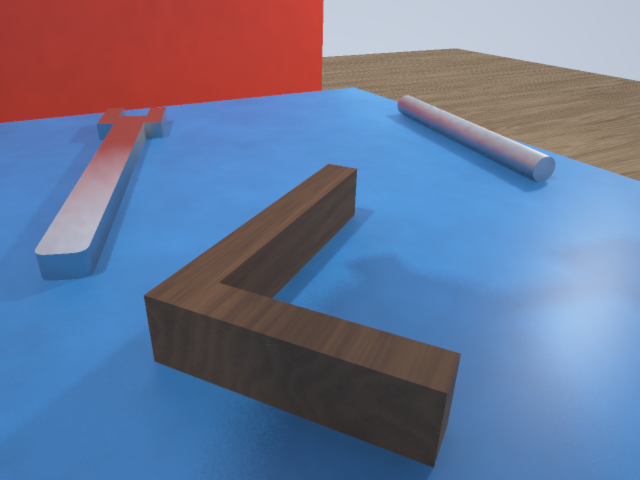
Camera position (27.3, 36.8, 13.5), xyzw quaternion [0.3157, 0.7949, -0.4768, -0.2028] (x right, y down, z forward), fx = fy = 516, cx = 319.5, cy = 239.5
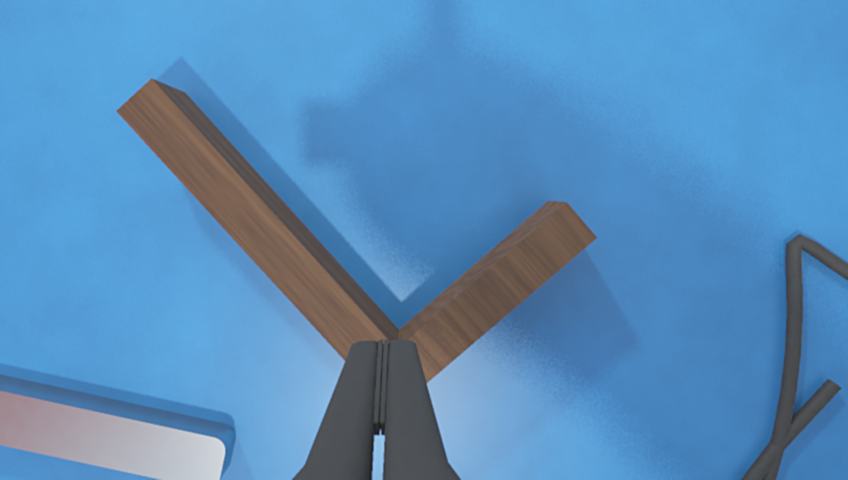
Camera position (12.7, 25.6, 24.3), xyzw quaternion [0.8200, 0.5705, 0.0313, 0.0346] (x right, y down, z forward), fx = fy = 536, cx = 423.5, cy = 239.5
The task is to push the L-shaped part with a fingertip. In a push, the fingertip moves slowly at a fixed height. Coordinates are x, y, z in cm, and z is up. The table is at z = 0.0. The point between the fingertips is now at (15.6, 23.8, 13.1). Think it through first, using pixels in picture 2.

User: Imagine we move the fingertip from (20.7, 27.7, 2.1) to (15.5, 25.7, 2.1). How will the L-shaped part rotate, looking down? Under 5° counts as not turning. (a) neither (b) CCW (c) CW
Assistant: Center of mass: (359, 261)
Path: (528, 349) to (441, 250)
Looking along the push, its line passes 3.0 cm right of the center of mass.
Pushing on the right turns it counterclockwise.
Answer: b
